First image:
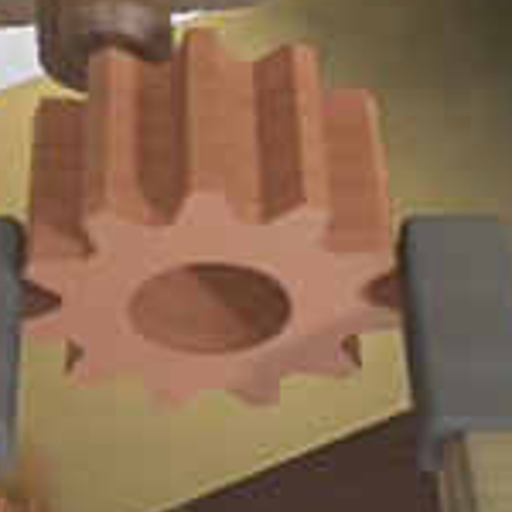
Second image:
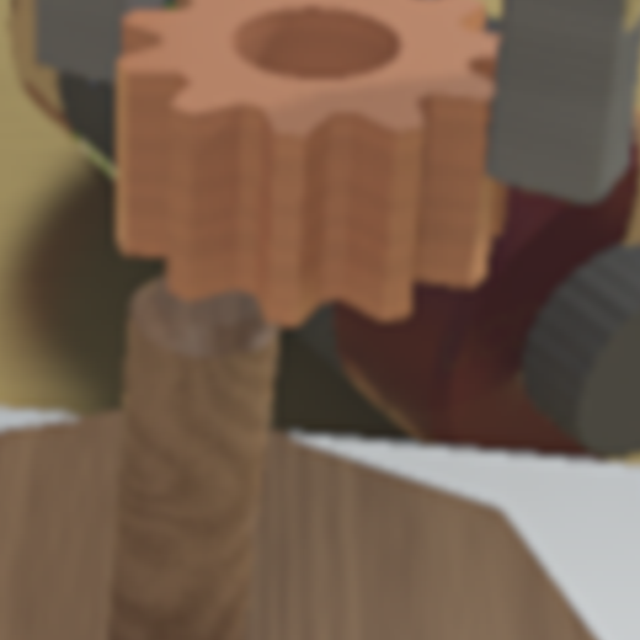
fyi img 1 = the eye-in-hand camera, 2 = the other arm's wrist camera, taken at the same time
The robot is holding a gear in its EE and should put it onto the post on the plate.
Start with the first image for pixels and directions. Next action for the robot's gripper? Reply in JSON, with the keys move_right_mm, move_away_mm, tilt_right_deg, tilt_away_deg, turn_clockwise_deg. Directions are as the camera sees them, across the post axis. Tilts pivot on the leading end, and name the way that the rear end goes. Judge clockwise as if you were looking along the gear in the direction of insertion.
{"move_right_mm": -8.7, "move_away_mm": -0.3, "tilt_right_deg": 4, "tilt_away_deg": 0, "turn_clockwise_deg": 0}
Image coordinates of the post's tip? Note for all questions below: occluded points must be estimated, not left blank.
[106, 65]
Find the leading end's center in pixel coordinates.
[205, 148]
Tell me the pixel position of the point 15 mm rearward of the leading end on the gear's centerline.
[209, 287]
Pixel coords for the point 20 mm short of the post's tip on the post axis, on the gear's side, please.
[115, 237]
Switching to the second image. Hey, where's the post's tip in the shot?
[206, 296]
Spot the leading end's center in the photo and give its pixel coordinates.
[306, 223]
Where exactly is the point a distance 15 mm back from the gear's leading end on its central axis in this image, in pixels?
[314, 66]
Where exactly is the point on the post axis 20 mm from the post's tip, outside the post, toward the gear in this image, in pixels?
[224, 101]
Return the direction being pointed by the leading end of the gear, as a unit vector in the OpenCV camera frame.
[0.04, 0.84, 0.53]
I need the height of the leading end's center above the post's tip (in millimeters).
10.8 mm
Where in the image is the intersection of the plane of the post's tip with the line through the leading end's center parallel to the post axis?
[294, 327]
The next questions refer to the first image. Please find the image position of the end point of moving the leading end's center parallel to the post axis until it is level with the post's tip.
[196, 60]
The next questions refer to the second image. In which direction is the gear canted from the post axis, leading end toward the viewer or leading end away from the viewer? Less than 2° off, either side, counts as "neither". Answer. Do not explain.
neither
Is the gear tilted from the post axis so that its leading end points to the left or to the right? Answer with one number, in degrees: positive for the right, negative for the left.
3
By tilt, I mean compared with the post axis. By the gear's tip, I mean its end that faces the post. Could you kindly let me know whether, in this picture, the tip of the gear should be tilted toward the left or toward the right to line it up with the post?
The tip should be tilted toward the left.
